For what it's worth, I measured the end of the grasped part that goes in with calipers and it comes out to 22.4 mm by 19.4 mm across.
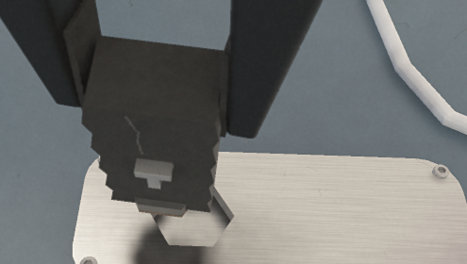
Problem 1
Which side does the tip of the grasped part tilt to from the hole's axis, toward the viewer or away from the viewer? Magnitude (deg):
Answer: away, 16°

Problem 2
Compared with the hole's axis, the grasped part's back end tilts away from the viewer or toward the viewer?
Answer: toward

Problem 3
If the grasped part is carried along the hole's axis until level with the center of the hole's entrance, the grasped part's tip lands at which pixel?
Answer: (167, 210)

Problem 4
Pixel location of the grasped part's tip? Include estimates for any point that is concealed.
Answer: (166, 186)

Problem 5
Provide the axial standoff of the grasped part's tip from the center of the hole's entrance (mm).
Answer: 11.3 mm

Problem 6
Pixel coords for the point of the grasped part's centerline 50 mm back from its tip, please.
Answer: (156, 88)

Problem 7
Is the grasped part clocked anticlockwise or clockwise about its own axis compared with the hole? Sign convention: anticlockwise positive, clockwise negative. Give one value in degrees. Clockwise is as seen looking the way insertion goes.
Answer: -6

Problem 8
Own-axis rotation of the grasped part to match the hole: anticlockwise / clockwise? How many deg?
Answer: anticlockwise, 6°

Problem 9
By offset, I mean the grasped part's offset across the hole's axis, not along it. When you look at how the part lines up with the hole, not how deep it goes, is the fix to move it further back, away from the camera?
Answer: No

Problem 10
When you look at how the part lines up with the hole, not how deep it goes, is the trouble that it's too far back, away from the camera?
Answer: Yes

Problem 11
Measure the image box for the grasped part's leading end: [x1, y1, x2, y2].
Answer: [139, 162, 193, 211]

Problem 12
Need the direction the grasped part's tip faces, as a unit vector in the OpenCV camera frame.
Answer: [-0.01, 0.31, 0.95]

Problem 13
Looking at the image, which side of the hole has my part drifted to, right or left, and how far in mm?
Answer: Left, 7.1 mm
